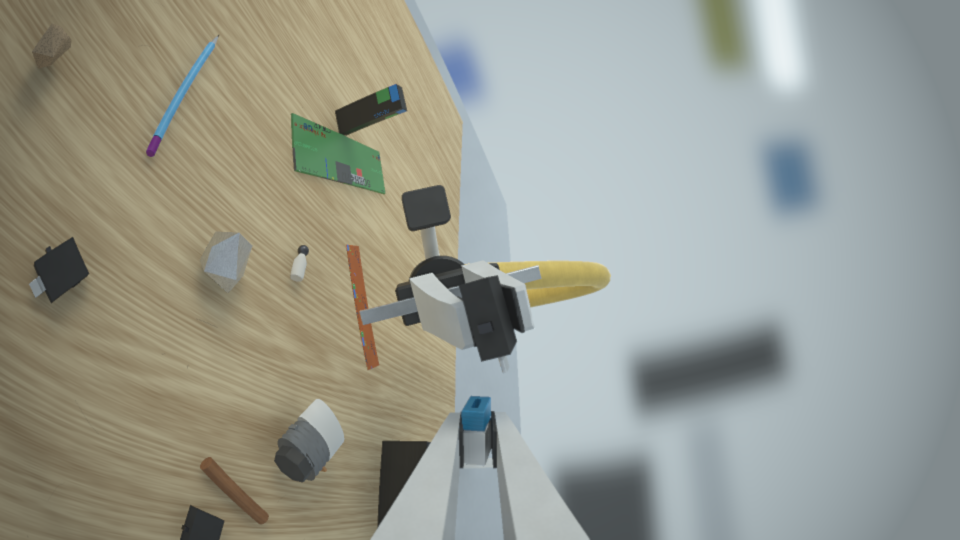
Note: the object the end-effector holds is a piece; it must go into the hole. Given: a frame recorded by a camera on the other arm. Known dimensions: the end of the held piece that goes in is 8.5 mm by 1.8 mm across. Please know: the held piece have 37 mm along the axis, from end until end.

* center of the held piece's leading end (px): (506, 370)
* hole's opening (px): (476, 403)
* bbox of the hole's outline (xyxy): [470, 398, 482, 408]
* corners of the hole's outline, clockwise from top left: (475, 398), (482, 398), (477, 408), (470, 407)
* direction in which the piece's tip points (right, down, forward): [0.28, 0.96, -0.05]
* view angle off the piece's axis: 76.2 degrees
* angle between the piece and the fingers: 83.7 degrees
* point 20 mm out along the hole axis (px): (475, 358)
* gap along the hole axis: 16 mm
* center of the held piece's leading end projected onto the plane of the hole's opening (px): (506, 406)
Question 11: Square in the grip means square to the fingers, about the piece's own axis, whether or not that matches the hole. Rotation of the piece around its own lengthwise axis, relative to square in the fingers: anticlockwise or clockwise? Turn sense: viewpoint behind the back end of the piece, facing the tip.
clockwise
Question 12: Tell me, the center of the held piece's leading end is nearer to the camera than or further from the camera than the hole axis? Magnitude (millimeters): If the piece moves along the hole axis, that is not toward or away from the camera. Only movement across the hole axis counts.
nearer, 4 mm
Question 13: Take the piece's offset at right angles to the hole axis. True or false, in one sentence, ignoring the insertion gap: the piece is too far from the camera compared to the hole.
False, it is not too far from the camera.
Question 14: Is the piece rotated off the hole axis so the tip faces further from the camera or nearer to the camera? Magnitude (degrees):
nearer, 5.7 degrees
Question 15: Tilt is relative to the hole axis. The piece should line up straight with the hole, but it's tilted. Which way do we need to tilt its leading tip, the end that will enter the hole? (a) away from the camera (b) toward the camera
a
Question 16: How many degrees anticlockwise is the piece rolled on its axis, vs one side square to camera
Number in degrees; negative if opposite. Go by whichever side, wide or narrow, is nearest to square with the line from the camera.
-12.0
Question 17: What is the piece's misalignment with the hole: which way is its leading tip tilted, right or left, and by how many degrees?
Right, 15.1 degrees
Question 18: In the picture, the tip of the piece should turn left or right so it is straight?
left
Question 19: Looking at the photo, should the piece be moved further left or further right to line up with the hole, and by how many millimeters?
Further left, 12 mm
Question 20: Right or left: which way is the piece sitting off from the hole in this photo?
right
